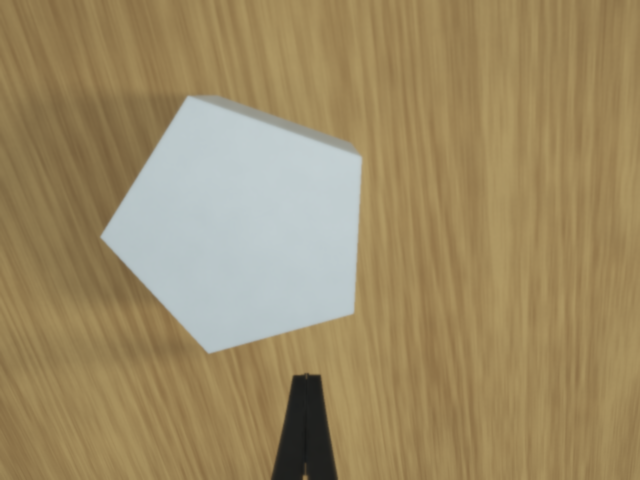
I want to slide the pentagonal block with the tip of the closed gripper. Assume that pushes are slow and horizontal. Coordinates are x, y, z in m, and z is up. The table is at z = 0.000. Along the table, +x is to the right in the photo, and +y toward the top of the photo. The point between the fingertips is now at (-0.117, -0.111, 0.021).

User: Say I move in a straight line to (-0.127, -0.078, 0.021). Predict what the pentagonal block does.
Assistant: It slides along with almost no turn.

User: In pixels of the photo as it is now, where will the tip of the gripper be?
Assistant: (273, 289)

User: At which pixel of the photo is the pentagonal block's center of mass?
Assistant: (251, 221)

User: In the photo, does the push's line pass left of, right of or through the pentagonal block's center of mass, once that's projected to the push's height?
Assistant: Through it

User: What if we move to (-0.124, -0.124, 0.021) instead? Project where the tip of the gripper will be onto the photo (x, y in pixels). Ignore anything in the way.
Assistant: (286, 412)

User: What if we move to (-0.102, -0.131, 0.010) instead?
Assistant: (349, 407)

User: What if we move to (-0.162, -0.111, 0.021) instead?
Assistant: (168, 381)

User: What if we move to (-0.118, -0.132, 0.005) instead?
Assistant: (304, 399)

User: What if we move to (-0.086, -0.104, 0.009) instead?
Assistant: (395, 342)
